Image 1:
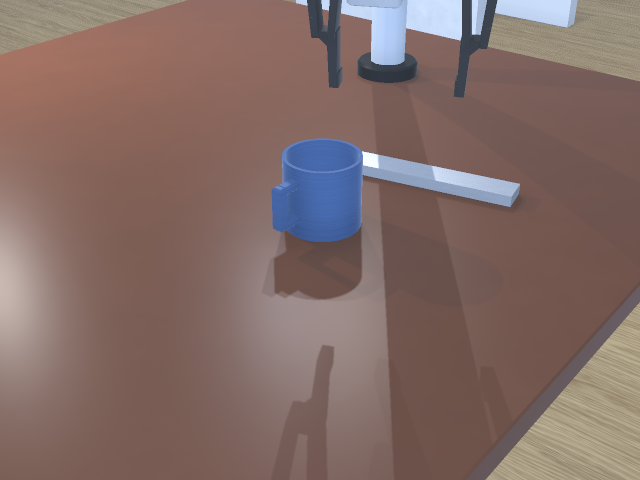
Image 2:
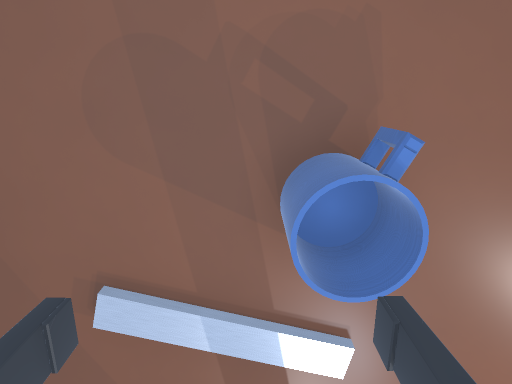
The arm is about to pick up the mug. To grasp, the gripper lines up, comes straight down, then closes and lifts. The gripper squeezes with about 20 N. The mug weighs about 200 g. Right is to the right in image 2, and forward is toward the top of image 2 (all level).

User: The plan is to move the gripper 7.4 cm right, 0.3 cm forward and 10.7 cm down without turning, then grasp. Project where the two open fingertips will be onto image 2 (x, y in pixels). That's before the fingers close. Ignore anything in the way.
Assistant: (267, 214) and (428, 213)

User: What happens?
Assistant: It's held firmly, and lifts cleanly.

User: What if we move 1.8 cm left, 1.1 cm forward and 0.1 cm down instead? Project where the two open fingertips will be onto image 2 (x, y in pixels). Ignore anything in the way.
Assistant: (21, 291) and (325, 290)

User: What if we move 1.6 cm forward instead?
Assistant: (69, 281) and (378, 280)

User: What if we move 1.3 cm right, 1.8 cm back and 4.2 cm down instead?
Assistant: (150, 297) and (368, 296)

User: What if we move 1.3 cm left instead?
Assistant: (39, 320) and (338, 319)

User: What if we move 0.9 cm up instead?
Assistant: (61, 338) and (384, 336)

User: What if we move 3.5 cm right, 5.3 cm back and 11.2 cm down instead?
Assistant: (213, 284) and (362, 284)

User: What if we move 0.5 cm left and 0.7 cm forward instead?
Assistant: (57, 302) and (361, 301)
